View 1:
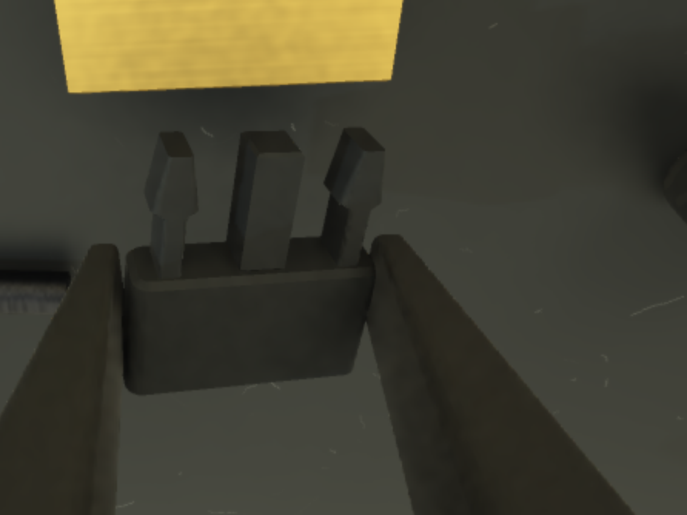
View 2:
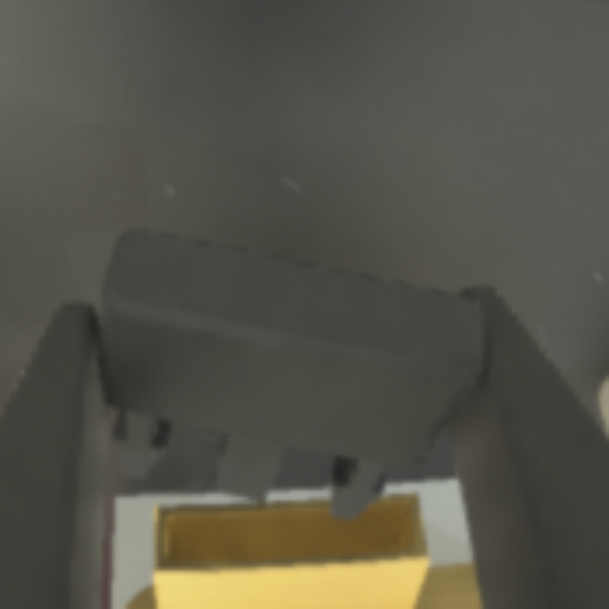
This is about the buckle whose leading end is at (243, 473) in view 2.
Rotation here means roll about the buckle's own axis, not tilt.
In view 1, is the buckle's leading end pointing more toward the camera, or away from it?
Toward
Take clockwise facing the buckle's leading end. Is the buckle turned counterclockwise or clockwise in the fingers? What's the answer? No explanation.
Counterclockwise
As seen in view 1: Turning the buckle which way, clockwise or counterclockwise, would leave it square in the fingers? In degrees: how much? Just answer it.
12° clockwise
